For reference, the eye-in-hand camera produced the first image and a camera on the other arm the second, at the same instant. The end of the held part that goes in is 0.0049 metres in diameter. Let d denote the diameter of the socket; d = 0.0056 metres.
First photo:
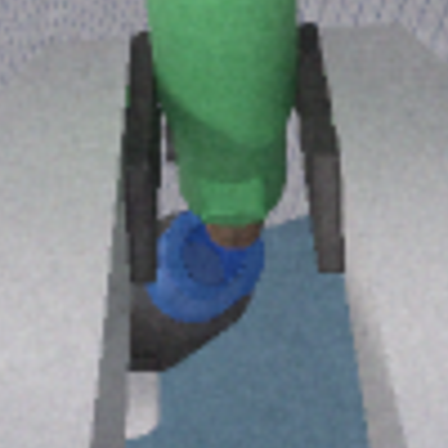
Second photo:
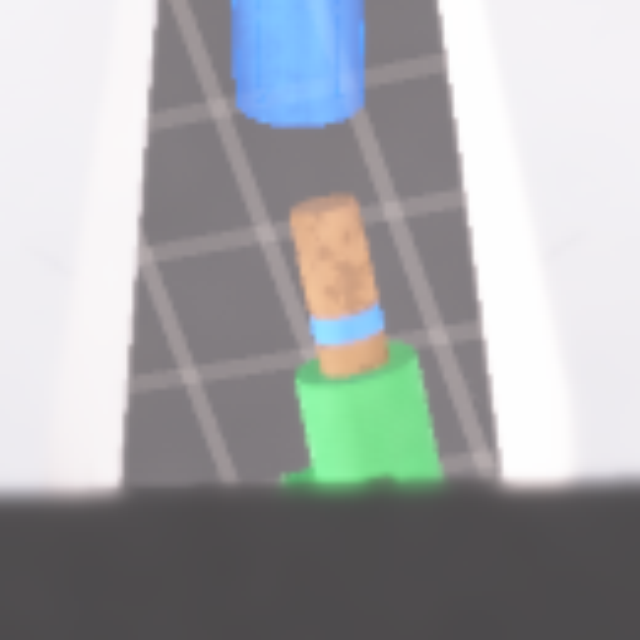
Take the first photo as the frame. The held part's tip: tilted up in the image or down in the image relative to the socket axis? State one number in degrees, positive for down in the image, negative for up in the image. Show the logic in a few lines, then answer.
Tip at [234, 222]
30 mm back along its center line: [227, 82]
If it were straight, that would be at [308, 151]
The difference has a component of 68.5 px up in the image
At about 13.77 px/mm, that's 68.5 / 13.77 = 5.0 mm
Its back end leans asin(5.0 / 30) = 10° that way, so its tip points down in the image
Answer: +10
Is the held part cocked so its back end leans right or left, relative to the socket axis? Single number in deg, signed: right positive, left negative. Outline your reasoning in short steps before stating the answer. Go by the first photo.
Tip at [234, 222]
30 mm back along its center line: [227, 82]
If it were straight, that would be at [308, 151]
The difference has a component of 79.1 px left
At about 13.85 px/mm, that's 79.1 / 13.85 = 5.7 mm
Its back end leans asin(5.7 / 30) = 11° that way, so its tip points right
Answer: -11
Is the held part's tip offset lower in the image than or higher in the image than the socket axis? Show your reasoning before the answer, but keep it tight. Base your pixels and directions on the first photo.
Tip at [234, 222], socket at [214, 253]
Gap along the axis ≈ 7.8 mm
Pushed straight in, it lands at [218, 238]
Its miss has a component of 15.5 px up in the image
Scale that way ≈ 11.41 px/mm
Offset = 15.5 / 11.41 = 1.4 mm
Answer: higher
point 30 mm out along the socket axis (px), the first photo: [282, 190]
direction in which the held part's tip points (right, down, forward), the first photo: [0.02, 0.41, 0.91]
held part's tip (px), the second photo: [322, 204]
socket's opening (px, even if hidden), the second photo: [300, 101]
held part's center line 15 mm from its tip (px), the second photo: [365, 414]
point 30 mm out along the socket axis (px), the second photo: [311, 498]
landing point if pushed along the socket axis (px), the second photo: [319, 98]
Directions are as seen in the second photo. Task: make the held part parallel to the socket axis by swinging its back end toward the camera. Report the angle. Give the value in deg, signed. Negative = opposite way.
-11
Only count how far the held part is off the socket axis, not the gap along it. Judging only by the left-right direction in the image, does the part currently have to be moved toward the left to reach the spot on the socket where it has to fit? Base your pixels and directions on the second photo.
Yes
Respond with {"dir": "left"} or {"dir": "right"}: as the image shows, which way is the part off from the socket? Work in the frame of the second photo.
{"dir": "right"}
